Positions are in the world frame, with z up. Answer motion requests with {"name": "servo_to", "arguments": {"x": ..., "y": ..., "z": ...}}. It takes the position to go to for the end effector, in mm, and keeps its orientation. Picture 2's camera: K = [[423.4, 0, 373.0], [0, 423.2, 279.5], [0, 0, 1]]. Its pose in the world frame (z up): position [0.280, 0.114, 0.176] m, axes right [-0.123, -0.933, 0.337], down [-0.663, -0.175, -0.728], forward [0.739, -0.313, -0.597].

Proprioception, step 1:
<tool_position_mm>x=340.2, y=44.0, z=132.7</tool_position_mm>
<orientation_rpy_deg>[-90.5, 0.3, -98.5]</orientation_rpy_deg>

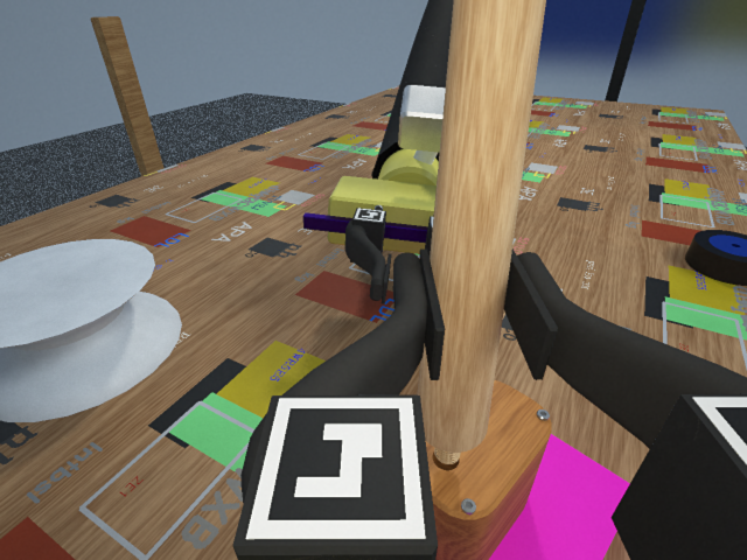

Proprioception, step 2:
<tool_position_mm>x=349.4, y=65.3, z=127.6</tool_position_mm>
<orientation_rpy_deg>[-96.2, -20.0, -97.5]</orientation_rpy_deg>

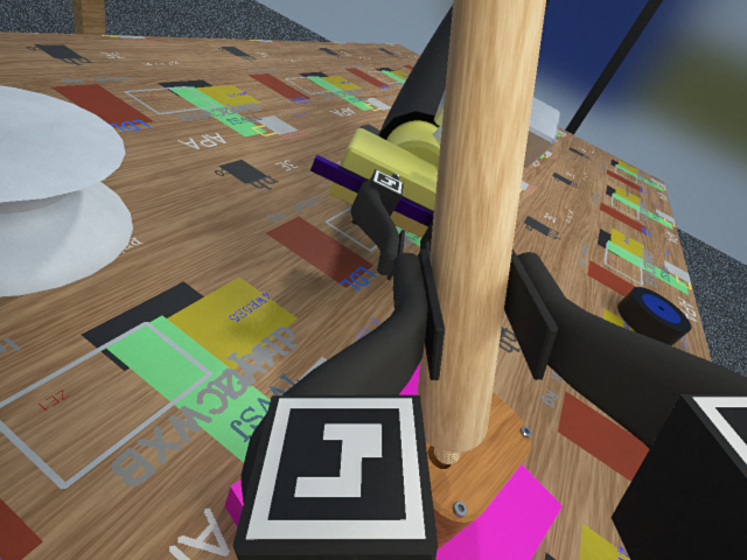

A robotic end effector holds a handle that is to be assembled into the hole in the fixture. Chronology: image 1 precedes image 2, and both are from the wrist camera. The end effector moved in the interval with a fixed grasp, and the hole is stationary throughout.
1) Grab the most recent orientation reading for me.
[-96.2, -20.0, -97.5]

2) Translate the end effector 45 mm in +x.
{"name": "servo_to", "arguments": {"x": 394.4, "y": 65.3, "z": 127.6}}
